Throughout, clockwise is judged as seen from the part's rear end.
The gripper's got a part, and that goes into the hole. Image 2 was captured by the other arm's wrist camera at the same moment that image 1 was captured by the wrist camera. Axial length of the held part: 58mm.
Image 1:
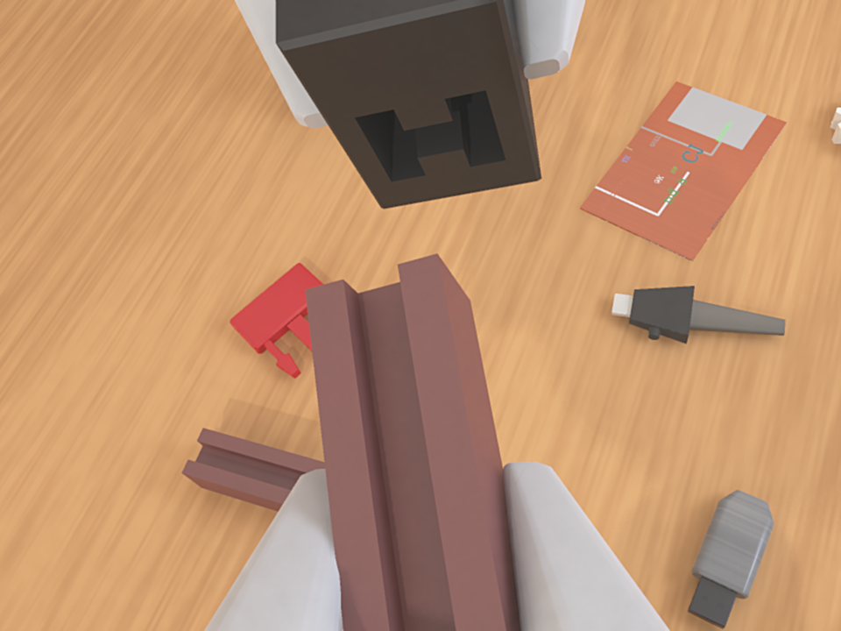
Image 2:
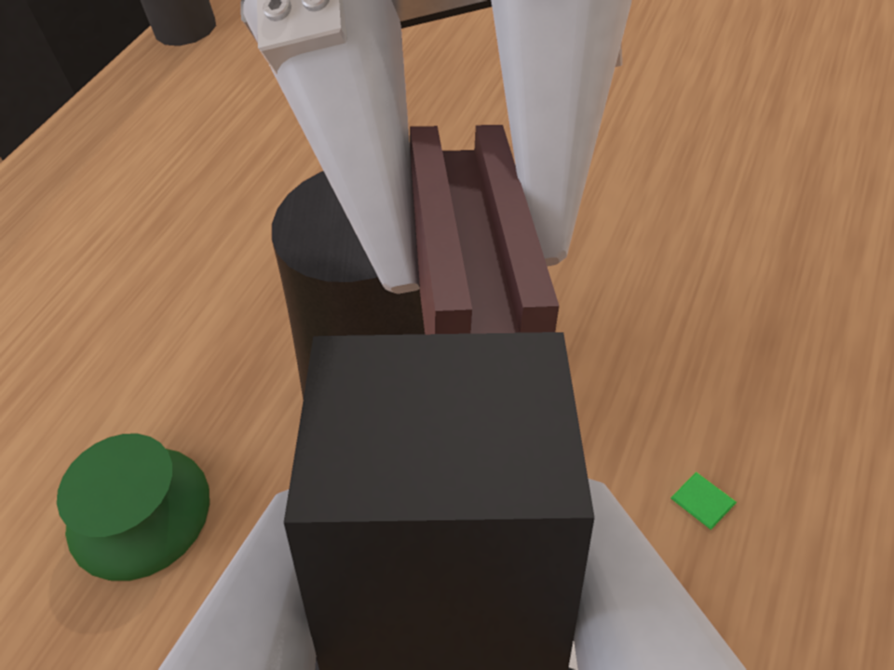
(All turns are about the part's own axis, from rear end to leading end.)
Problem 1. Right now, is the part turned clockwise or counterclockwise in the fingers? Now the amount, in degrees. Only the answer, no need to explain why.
Counterclockwise, 16°
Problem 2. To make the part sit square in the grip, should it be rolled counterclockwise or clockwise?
Clockwise
